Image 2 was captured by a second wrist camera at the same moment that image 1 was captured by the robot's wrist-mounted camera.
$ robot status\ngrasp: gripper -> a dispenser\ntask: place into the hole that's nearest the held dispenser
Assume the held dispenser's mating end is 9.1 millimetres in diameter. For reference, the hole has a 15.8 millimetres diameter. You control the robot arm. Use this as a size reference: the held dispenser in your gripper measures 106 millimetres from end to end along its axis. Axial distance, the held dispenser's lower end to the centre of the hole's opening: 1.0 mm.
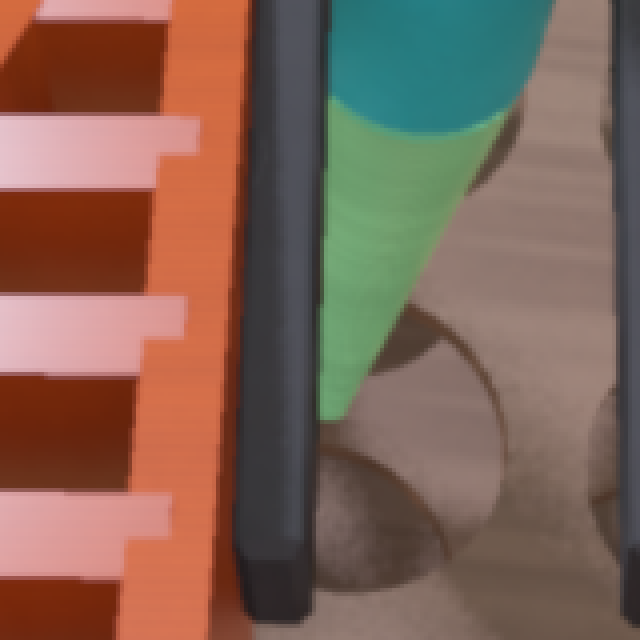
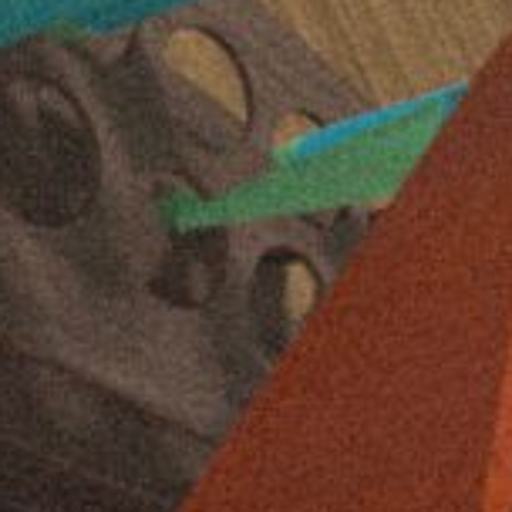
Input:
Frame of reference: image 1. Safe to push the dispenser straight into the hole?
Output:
Yes. It's lined up and straight, so guide it straight in.
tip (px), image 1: x=329, y=402
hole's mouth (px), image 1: x=344, y=436
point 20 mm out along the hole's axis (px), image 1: x=391, y=252
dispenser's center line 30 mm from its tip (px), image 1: x=402, y=103
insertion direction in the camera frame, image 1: [-0.11, 0.54, 0.83]
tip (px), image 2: x=182, y=221
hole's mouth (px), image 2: x=179, y=237
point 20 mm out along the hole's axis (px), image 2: x=329, y=194
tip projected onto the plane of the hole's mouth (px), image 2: x=175, y=223
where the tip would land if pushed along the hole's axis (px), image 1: x=327, y=411
